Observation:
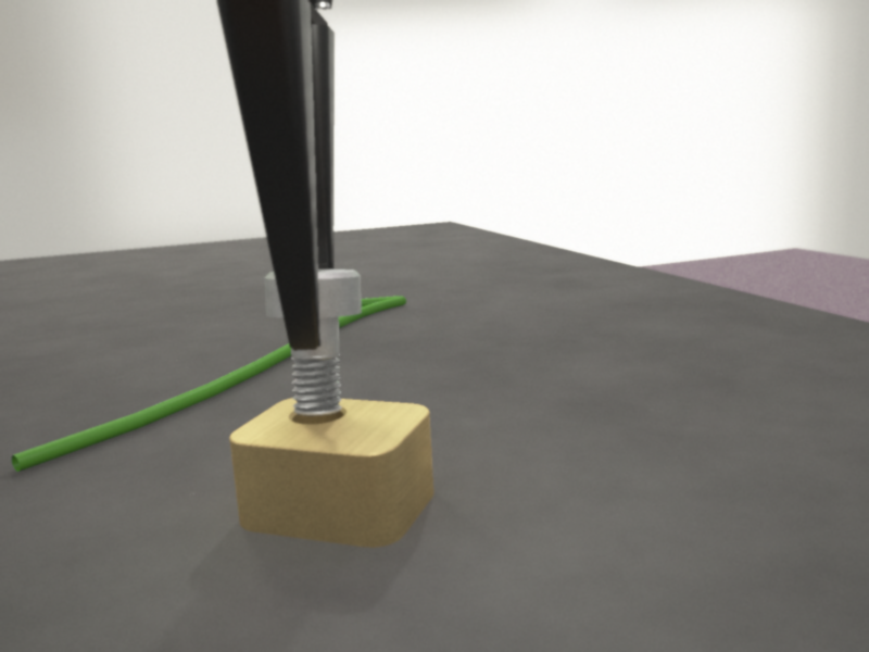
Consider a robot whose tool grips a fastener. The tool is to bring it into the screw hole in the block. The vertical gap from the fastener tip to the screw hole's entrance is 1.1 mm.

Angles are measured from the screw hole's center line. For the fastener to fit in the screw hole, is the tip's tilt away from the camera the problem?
No
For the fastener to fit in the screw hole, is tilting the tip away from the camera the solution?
Yes
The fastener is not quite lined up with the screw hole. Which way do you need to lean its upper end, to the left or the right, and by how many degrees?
To the left, 3°
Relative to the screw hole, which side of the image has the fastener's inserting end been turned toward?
Left
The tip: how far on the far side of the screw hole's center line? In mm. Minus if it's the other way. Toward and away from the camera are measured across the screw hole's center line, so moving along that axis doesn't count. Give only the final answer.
0.0
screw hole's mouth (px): (317, 414)
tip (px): (317, 410)
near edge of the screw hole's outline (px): (318, 422)
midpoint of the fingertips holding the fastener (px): (313, 334)
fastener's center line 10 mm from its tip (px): (316, 380)
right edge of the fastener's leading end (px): (339, 409)
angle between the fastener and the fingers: 7 degrees
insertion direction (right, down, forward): [0.05, 0.97, 0.24]
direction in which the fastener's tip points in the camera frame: [0.02, 0.99, 0.12]
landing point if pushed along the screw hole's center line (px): (317, 413)
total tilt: 7 degrees
